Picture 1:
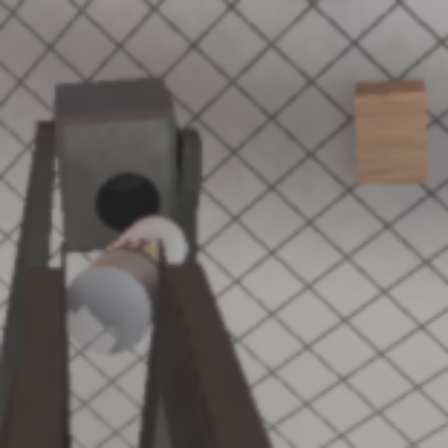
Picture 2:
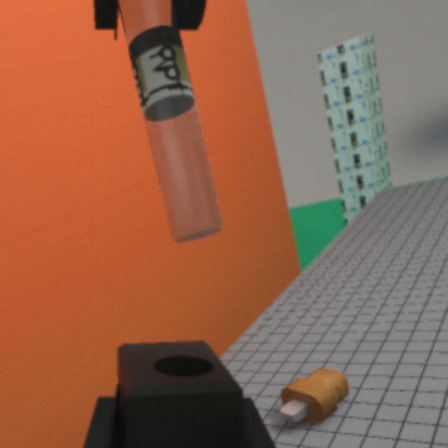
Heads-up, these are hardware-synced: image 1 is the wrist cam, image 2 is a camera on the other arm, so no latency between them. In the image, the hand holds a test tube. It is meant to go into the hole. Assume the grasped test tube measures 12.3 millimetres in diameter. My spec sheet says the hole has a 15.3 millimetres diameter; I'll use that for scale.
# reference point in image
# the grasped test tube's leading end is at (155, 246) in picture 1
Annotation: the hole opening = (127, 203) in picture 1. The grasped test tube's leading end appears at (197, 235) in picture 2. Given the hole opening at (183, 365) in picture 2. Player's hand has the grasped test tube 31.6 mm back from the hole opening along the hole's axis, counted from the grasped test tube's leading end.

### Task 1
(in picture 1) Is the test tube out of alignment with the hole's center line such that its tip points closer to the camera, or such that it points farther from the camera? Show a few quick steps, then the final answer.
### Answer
Tip at (155, 246)
50 mm back along its center line: (117, 296)
If it were straight, that would be at (188, 385)
The difference has a component of 90.6 px closer to the camera
At about 5.83 px/mm, that's 90.6 / 5.83 = 15.5 mm
Its tail end leans asin(15.5 / 50) = 18° that way, so its tip points farther from the camera
Answer: Farther
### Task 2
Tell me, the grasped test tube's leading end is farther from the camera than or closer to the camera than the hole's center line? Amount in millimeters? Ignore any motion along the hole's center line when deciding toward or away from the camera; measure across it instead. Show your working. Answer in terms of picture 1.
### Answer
Picture 1: tip at (155, 246), hole at (127, 203)
Picture 2: tip at (197, 235), hole at (183, 365)
Let g be the gap along the axis, d the offset away from picture 1's camera, and s the offset to the right in picture 1
s ≈ 3.8 mm
In picture 1 it looks 9.6 mm out along the axis: 0.38 g + 0.92 d - 0.02 s = 9.6
In picture 2 it looks 30.9 mm out along the axis: 0.94 g - 0.33 d + 0.12 s = 30.9
Solving: g = 31.5 mm, d = -2.5 mm
Answer: Closer, 2.5 mm
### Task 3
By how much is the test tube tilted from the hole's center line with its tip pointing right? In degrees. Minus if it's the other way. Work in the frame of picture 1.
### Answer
9
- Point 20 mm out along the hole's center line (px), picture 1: (134, 238)
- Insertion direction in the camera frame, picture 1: [0.02, -0.37, 0.93]
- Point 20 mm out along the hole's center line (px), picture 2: (185, 287)
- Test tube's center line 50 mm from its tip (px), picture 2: (149, 21)
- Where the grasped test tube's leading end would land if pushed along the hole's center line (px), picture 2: (194, 361)
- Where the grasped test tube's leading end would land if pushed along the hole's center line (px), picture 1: (142, 190)
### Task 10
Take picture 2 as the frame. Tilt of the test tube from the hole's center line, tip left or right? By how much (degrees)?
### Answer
Right, 14 degrees
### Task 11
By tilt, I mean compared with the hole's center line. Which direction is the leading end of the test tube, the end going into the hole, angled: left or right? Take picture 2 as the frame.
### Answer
right
